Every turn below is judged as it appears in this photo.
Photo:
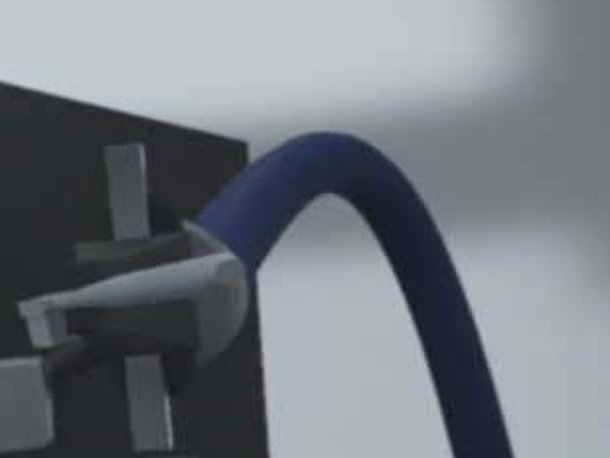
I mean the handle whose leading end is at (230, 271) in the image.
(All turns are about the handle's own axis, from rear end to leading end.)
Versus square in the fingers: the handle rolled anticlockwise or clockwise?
anticlockwise
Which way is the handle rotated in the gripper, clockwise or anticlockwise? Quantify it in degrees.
anticlockwise, 9.4 deg
